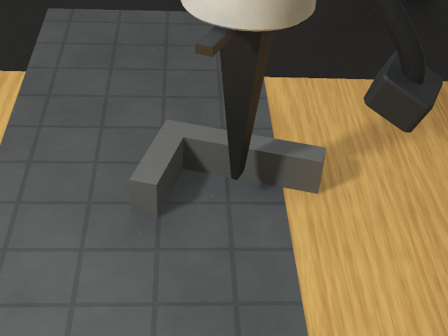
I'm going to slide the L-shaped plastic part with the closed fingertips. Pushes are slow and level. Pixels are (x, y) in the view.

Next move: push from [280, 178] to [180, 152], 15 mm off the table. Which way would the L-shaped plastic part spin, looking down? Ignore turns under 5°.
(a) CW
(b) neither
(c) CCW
b

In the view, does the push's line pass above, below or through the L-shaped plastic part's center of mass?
Through it

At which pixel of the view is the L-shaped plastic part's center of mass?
[214, 161]
